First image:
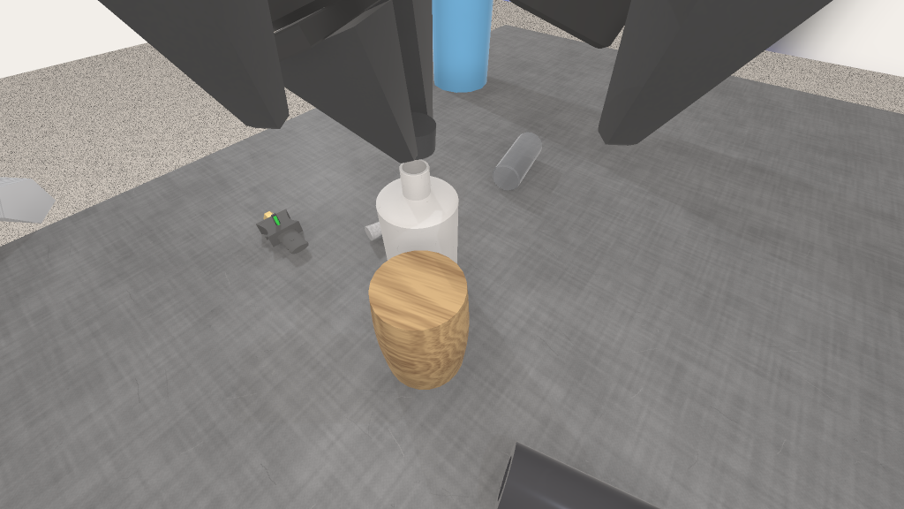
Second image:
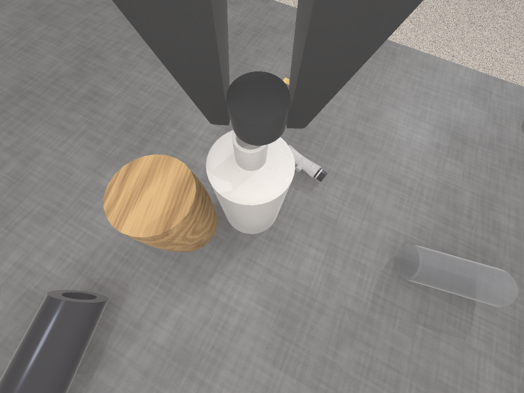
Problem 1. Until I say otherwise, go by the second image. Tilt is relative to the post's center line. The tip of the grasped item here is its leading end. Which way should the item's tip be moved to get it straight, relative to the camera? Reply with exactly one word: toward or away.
toward
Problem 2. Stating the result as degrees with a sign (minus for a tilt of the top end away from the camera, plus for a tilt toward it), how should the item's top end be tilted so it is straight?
-5°
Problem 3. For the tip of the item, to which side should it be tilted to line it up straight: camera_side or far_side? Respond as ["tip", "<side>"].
["tip", "camera_side"]
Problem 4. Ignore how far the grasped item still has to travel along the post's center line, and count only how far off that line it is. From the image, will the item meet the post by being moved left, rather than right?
Yes
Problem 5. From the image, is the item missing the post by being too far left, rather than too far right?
No
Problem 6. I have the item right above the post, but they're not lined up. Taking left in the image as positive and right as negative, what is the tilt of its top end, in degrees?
3°
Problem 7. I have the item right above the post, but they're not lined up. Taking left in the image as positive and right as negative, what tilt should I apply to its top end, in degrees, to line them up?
-3°
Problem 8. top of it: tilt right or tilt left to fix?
right
